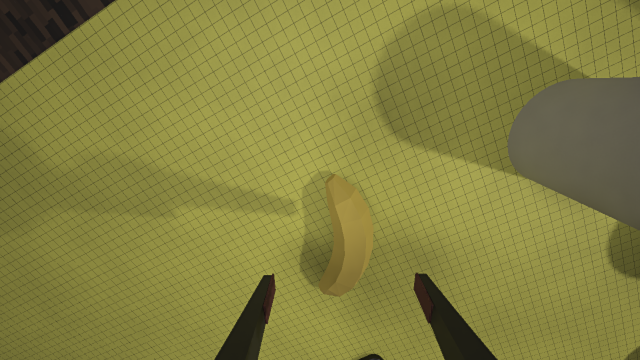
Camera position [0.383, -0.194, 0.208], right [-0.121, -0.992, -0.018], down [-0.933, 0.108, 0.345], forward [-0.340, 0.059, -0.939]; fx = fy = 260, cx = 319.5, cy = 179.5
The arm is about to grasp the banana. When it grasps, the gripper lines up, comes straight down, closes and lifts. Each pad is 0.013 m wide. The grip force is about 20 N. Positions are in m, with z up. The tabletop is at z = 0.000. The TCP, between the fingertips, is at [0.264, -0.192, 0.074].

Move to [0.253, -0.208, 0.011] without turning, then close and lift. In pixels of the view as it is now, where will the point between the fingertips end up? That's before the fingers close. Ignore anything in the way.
[358, 238]

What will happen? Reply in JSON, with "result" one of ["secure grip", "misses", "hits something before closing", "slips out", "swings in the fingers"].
{"result": "secure grip"}
